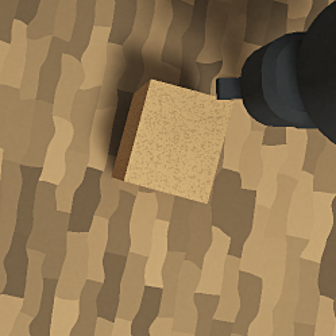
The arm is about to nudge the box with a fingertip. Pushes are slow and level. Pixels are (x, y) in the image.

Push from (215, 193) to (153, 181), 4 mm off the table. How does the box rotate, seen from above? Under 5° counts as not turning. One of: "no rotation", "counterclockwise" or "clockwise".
clockwise
